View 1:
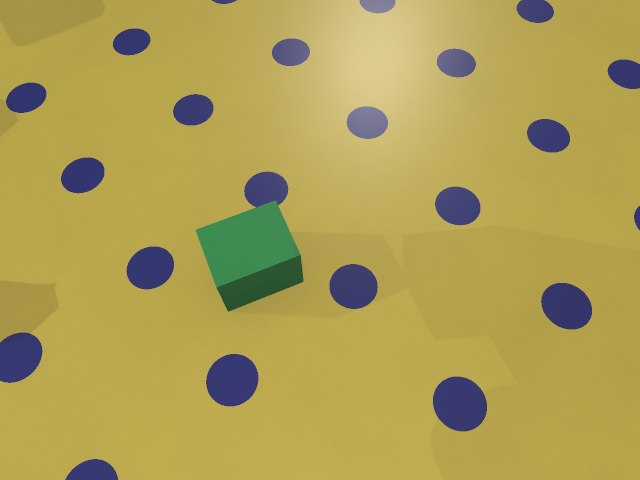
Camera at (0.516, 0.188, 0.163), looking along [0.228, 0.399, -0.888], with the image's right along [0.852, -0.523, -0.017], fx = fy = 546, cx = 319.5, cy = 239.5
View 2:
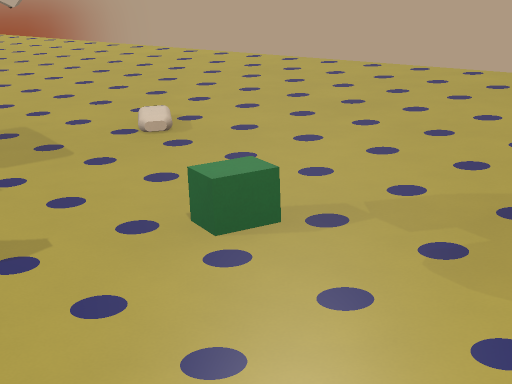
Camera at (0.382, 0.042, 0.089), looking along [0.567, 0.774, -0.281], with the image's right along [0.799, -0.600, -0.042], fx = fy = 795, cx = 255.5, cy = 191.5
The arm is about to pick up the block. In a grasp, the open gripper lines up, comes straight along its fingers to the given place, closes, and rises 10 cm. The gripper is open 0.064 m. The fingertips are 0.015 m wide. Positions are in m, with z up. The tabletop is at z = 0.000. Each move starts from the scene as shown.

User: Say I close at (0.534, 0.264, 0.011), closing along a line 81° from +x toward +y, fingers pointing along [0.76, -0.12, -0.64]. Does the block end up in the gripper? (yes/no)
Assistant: yes

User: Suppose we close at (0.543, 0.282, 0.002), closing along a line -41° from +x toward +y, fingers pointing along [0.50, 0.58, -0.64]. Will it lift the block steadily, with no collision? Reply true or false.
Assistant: false

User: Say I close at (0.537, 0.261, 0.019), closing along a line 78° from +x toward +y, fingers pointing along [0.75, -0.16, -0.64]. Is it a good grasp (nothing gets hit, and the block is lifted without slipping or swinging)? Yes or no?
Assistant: Yes

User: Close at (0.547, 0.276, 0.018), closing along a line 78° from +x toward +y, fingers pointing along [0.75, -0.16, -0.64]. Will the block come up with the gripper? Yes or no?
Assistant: Yes

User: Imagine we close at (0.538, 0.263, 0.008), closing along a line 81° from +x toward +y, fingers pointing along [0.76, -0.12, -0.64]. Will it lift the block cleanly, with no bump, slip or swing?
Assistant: Yes.

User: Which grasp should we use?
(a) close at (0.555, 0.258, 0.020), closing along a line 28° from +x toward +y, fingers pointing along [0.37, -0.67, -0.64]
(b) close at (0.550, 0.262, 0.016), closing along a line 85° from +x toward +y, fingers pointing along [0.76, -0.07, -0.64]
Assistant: (b)

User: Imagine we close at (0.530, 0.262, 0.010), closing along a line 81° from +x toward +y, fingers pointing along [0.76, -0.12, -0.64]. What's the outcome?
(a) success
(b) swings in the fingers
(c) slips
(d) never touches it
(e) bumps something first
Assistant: a
